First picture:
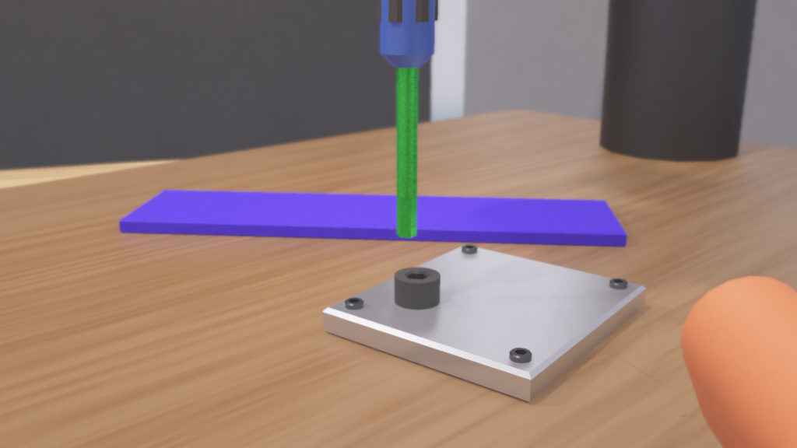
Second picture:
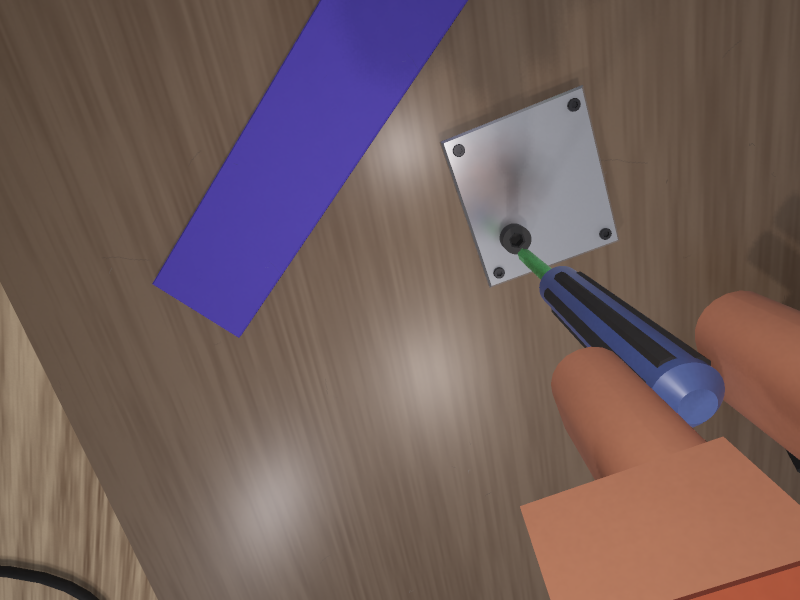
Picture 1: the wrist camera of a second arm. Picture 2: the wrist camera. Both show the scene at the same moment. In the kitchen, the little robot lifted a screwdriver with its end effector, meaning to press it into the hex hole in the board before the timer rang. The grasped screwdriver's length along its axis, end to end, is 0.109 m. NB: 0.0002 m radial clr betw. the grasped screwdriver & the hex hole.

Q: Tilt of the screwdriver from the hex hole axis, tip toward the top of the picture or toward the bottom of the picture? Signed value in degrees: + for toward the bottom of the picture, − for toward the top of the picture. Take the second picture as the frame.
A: 0.0

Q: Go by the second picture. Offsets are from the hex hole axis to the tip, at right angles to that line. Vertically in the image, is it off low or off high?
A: Low
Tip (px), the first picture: [406, 235]
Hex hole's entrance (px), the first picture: [417, 274]
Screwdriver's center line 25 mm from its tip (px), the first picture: [407, 132]
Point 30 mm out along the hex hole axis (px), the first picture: [418, 155]
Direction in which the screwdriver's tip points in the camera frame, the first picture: [0.00, 0.96, 0.29]
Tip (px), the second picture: [523, 254]
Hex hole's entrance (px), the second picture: [517, 240]
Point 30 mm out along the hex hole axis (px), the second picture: [538, 257]
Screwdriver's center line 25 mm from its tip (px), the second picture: [542, 270]
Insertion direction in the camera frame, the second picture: [-0.02, -0.32, 0.95]
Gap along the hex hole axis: 10.8 mm
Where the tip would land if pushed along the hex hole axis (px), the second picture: [516, 248]
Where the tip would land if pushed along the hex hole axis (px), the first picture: [406, 277]

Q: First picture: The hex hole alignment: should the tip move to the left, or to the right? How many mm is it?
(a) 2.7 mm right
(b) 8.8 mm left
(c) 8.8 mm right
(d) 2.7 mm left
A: a
